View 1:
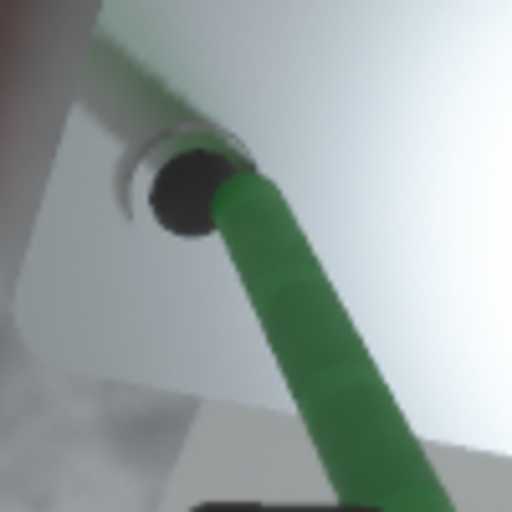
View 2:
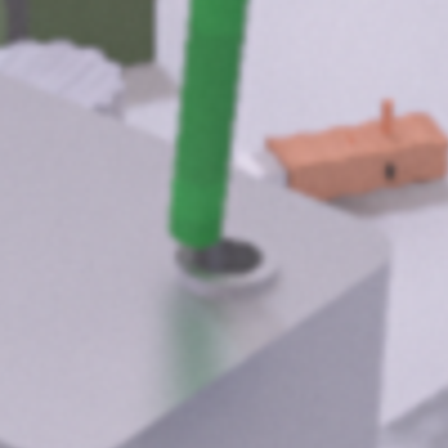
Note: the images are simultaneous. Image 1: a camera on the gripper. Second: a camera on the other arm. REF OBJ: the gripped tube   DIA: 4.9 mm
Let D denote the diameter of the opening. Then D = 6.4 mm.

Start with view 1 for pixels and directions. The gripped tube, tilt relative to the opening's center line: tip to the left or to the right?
Right
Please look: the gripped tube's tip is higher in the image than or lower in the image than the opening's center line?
Lower
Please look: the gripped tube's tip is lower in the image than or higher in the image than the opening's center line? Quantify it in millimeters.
1 mm lower
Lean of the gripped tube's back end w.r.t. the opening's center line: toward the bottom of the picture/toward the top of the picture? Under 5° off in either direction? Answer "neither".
Up
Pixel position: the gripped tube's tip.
[248, 208]
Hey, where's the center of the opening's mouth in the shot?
[195, 193]
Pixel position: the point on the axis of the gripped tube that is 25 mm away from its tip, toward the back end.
[302, 316]
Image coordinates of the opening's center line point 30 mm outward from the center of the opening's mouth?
[311, 383]
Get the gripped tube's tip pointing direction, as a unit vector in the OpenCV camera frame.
[-0.15, -0.25, 0.96]
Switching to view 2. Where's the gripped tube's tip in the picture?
[195, 229]
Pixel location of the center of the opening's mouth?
[227, 257]
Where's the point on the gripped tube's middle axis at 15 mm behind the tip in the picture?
[210, 89]
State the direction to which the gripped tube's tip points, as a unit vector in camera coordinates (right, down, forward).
[-0.09, 0.71, 0.70]
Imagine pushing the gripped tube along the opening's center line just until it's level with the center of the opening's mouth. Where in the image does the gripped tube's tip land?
[194, 245]
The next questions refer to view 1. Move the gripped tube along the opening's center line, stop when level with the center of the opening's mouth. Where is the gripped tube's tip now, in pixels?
[242, 199]
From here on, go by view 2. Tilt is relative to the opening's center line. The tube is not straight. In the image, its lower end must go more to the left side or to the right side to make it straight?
right
